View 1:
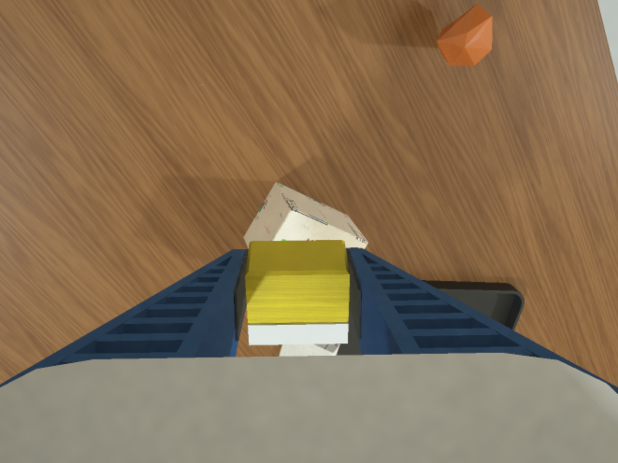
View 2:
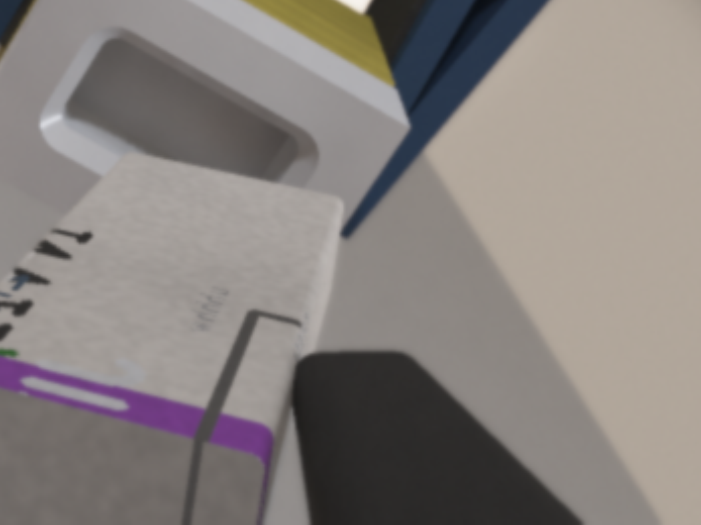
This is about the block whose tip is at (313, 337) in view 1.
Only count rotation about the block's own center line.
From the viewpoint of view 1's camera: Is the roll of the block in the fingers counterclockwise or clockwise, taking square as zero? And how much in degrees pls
9.6 degrees counterclockwise

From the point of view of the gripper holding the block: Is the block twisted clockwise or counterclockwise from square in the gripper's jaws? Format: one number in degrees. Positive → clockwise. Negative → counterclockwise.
9.6

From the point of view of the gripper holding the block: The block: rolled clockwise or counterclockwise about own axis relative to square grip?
clockwise

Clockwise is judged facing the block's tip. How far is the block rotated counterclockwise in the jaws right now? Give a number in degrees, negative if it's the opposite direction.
9.6
